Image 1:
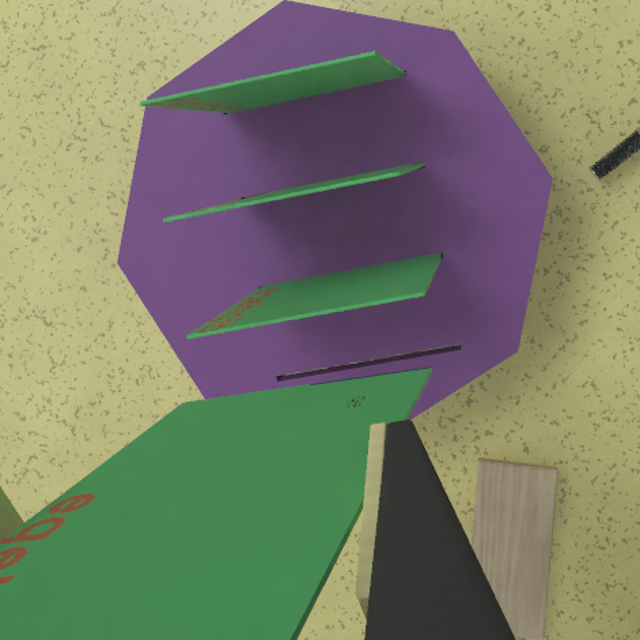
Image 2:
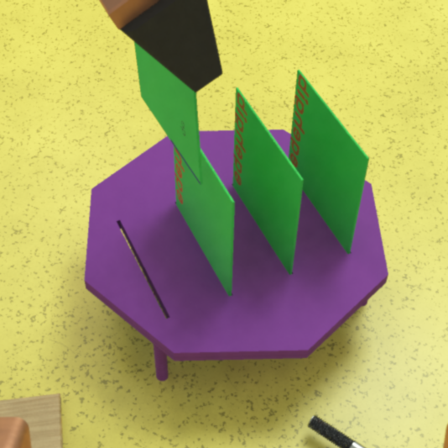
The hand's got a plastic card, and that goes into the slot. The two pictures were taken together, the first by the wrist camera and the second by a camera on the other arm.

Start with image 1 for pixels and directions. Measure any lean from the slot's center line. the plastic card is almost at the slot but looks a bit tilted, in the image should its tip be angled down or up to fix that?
its tip should be angled down.
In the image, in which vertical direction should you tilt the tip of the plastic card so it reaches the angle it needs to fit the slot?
Down
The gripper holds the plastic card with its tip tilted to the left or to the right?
The tip is tilted to the right.
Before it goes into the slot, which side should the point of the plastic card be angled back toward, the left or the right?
It should be angled back toward the left.
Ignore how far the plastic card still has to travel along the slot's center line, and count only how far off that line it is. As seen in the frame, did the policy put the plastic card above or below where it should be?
Above
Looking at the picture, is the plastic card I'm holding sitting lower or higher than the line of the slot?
higher
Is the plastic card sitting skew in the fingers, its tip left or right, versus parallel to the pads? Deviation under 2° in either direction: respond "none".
right
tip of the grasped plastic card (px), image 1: [304, 386]
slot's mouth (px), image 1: [367, 363]
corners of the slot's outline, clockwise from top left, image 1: [278, 375], [458, 344], [459, 350], [279, 381]
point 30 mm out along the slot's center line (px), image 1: [347, 399]
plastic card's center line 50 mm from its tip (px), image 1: [179, 518]
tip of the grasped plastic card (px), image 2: [170, 138]
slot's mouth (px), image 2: [142, 267]
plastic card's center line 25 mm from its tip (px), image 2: [163, 74]
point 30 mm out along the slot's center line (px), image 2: [136, 215]
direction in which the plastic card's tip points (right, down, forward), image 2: [0.04, 0.65, 0.76]
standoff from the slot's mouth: 63 mm
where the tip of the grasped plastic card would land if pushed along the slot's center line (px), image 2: [176, 257]
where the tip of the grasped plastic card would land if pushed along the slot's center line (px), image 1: [360, 313]
